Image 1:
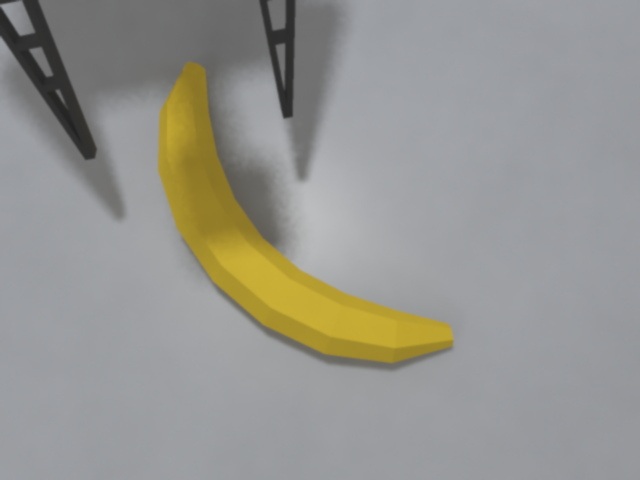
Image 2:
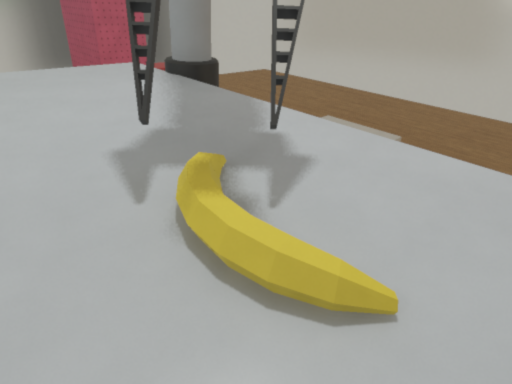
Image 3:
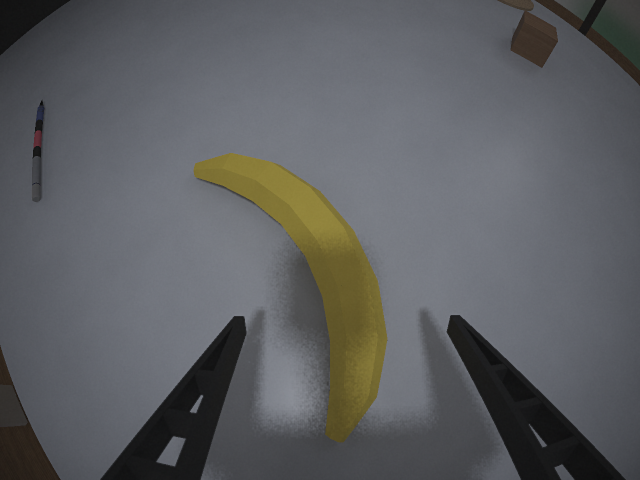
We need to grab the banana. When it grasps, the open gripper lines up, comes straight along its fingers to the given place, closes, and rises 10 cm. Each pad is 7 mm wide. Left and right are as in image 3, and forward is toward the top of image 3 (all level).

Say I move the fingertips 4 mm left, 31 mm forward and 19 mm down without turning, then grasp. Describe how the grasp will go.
The fingers miss it, and close on air.

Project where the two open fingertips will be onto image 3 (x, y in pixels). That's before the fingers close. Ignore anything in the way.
(251, 256) and (416, 257)
